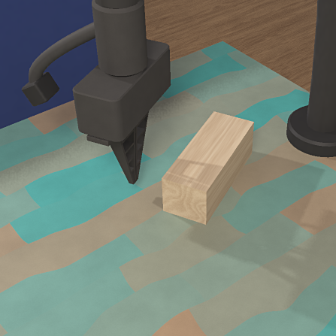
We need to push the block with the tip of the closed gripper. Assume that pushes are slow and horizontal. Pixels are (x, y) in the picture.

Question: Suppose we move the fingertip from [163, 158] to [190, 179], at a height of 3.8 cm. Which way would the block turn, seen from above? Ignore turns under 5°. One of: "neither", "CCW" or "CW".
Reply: CCW
